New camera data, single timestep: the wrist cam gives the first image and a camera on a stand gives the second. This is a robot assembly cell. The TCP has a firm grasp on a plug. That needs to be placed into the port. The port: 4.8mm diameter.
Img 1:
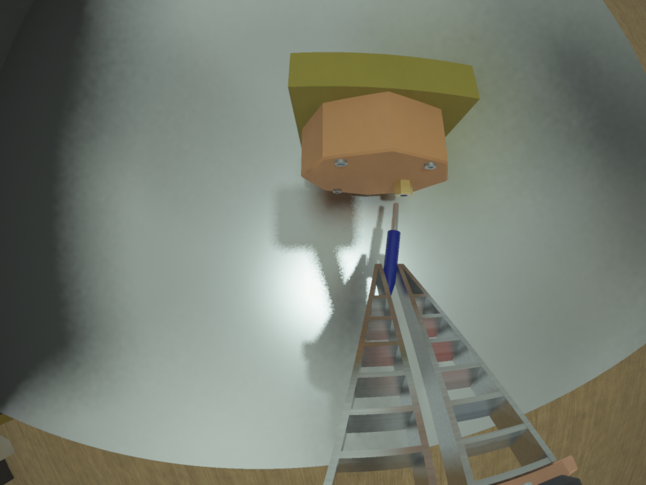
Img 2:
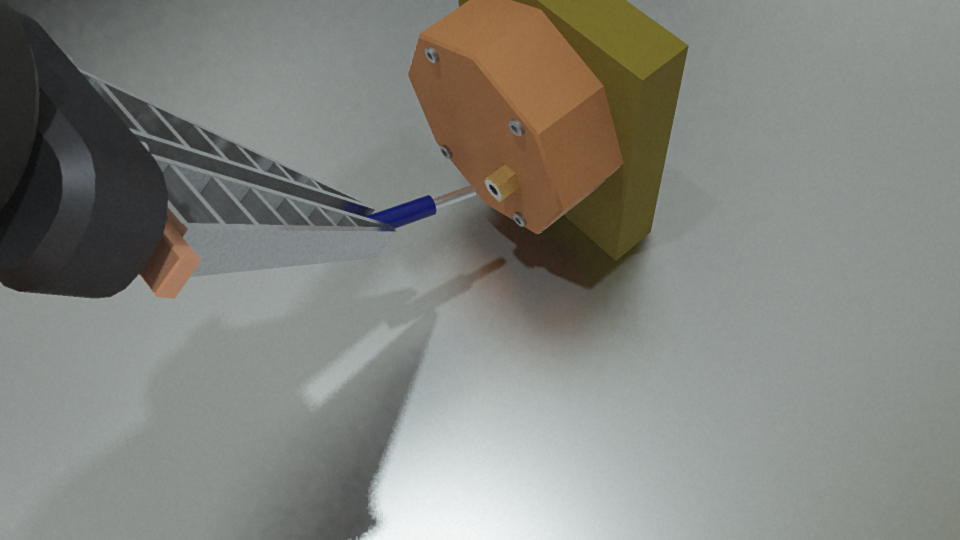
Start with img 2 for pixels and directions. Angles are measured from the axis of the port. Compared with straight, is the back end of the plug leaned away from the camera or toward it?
Toward the camera
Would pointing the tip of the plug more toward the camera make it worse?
No
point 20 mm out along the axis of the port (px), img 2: [450, 221]
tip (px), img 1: [396, 203]
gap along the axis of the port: 5.0 mm
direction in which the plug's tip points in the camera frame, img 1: [0.17, -0.93, 0.32]
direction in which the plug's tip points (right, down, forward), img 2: [0.84, -0.33, 0.42]
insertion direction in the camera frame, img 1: [0.00, -1.00, 0.08]
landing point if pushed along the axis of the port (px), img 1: [396, 195]
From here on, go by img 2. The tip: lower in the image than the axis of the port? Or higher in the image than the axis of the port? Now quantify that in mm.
4.1 mm higher
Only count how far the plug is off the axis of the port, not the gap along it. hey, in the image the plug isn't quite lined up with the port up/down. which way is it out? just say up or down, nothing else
up
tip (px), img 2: [474, 189]
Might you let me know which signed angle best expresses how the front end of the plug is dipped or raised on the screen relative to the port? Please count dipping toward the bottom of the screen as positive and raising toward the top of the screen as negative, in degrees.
+16°
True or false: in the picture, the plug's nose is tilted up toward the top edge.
False
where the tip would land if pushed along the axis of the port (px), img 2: [485, 181]
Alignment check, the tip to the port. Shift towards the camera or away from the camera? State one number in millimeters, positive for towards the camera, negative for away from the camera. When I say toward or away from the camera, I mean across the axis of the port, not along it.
+2.1
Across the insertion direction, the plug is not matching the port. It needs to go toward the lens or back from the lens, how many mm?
Toward the lens, 2.1 mm.
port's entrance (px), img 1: [403, 195]
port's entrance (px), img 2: [493, 189]
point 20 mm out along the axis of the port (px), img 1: [404, 229]
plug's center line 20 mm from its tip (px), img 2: [426, 206]
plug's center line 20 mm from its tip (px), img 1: [393, 235]
